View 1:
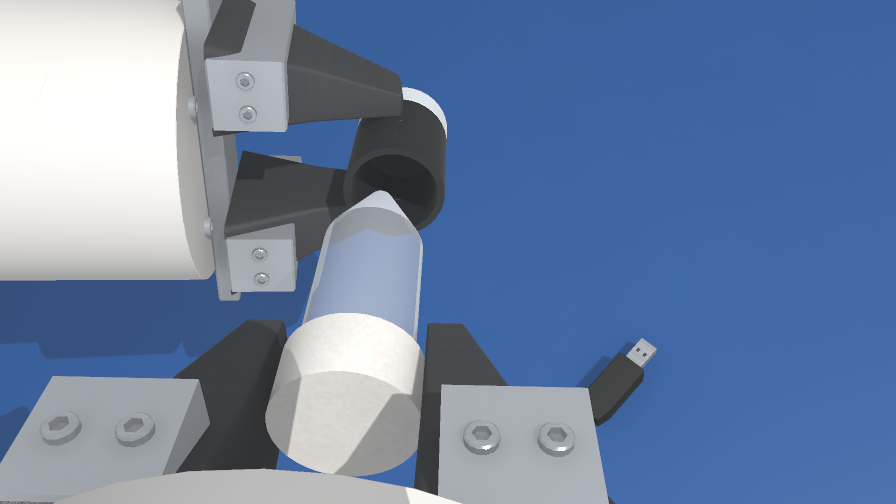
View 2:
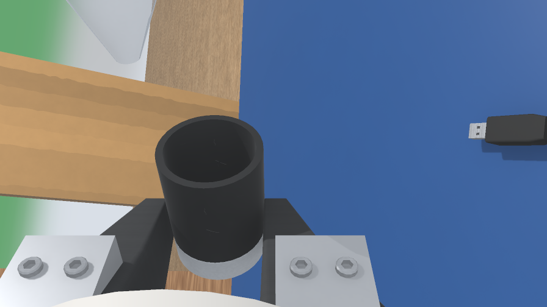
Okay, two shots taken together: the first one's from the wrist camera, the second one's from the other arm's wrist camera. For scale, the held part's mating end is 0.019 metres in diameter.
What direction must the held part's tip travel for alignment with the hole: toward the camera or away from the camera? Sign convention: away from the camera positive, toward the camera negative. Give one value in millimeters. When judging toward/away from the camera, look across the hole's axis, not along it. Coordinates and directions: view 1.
13

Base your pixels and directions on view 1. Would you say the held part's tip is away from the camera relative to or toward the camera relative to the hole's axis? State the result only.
toward

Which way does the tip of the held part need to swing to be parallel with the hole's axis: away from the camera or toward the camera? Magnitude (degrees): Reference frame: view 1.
away, 1°

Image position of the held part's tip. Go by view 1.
[381, 200]

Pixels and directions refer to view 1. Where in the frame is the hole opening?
[393, 193]

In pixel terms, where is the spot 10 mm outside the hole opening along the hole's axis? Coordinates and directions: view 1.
[390, 215]

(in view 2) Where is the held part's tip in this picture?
[128, 57]

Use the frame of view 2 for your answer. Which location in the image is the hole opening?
[209, 148]

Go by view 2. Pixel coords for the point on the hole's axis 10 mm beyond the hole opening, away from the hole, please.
[205, 114]

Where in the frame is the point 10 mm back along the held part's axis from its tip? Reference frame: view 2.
[117, 8]

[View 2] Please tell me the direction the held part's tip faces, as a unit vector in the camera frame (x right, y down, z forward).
[-0.02, 0.73, 0.68]

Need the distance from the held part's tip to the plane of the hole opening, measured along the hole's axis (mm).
25 mm

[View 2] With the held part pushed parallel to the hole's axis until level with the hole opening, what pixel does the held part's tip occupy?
[151, 152]

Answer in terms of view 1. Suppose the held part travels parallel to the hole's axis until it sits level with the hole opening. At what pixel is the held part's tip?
[390, 144]
